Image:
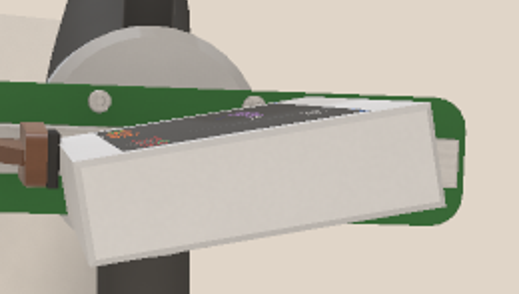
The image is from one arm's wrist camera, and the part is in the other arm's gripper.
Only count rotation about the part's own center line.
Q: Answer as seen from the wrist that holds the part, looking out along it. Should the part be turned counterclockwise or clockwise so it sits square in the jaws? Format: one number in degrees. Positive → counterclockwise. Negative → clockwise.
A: 11

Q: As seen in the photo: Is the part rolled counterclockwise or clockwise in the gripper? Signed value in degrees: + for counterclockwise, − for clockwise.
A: 11

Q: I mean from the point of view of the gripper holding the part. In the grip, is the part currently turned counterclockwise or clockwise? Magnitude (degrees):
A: 11° clockwise

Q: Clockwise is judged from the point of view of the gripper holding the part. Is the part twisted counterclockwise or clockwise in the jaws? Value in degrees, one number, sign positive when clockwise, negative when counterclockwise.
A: 11

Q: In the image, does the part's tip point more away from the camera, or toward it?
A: toward
